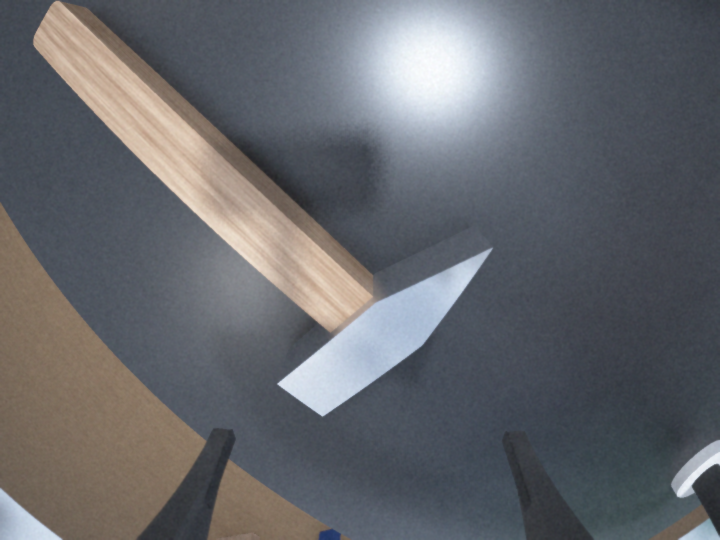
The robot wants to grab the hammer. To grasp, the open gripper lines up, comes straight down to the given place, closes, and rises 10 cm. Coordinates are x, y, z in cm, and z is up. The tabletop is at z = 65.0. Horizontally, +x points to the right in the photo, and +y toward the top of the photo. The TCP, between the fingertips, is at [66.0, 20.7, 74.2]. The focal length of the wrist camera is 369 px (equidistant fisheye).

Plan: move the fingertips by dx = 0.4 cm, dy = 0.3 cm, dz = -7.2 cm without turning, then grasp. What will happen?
It slips out of the fingers as they lift.

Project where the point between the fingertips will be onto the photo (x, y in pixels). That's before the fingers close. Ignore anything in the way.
[378, 319]

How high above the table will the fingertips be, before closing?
2.0 cm

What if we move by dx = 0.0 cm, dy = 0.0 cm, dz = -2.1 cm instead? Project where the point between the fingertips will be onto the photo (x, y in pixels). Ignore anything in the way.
[369, 398]

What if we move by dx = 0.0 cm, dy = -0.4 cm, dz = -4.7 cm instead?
[369, 363]

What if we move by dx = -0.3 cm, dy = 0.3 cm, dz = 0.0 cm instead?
[359, 437]

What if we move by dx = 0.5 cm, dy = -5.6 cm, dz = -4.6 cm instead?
[377, 443]

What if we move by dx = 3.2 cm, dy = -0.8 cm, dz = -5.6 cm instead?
[439, 358]

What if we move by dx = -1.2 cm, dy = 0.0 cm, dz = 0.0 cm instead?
[330, 441]

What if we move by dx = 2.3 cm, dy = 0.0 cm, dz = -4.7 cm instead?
[425, 356]
